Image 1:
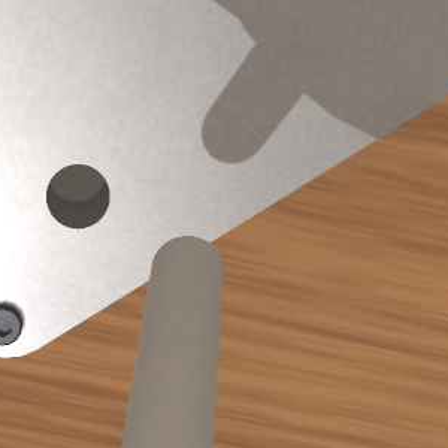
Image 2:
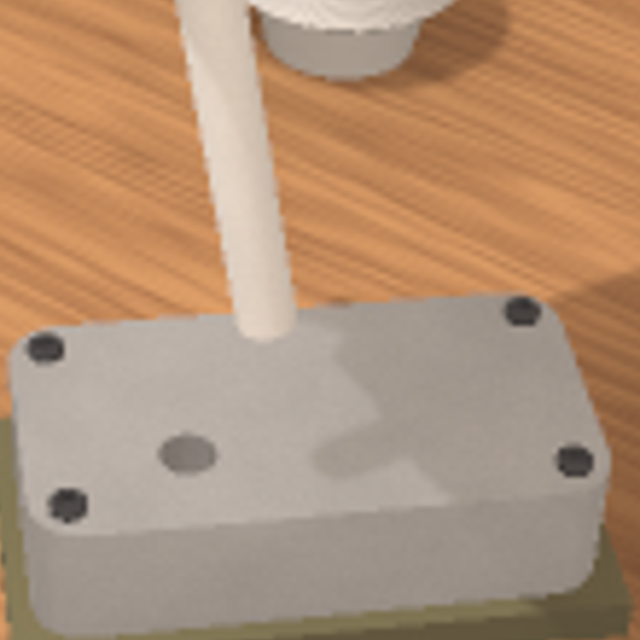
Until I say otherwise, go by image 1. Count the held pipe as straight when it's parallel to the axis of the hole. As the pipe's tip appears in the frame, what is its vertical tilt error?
Tip tilted up
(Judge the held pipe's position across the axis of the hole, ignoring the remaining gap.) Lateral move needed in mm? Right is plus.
-11.5 mm
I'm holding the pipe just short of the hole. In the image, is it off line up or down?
down
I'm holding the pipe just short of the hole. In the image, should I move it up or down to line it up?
up
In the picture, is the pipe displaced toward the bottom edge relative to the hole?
Yes
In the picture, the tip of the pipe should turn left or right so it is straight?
left
